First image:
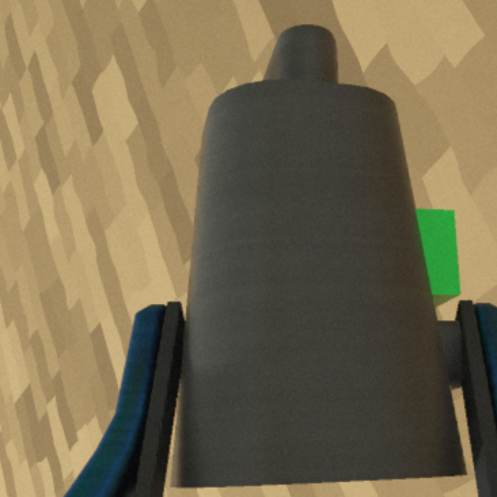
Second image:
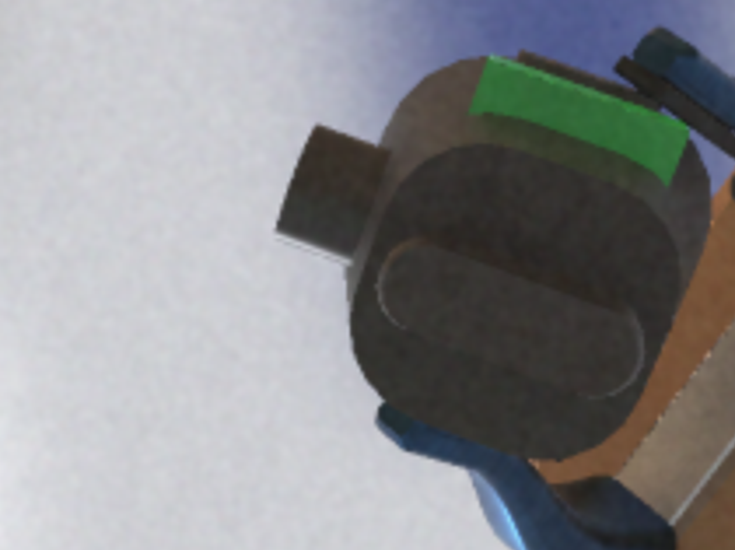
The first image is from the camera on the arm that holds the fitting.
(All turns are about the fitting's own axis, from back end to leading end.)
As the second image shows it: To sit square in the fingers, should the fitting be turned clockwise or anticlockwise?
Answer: clockwise

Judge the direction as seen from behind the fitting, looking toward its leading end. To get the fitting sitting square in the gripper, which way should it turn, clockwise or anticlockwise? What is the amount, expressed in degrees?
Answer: 15 deg anticlockwise

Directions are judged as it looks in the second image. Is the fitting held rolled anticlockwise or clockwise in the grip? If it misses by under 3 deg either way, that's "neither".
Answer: anticlockwise

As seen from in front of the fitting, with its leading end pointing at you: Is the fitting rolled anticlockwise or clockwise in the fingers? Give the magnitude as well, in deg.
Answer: 15 deg anticlockwise
